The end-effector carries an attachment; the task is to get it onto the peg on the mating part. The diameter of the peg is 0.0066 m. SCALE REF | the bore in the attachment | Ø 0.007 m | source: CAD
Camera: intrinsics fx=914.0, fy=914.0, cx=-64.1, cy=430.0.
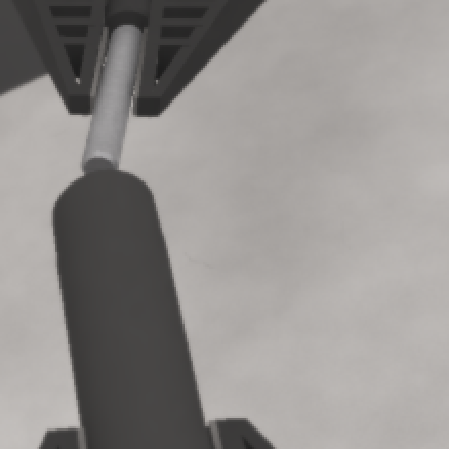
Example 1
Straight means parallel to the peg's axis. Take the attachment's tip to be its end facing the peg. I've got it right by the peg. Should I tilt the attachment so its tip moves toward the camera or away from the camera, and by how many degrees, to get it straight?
Tip toward the camera, 7.1°
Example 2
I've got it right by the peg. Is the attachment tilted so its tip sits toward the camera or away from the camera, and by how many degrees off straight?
Tip away from the camera, 7.1°
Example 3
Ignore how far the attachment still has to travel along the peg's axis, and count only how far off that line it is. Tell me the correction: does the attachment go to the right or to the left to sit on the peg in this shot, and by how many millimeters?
To the left, 2.2 millimeters
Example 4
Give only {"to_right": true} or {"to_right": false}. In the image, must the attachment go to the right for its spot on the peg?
{"to_right": false}
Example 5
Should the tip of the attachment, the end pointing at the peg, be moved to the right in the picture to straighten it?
Yes
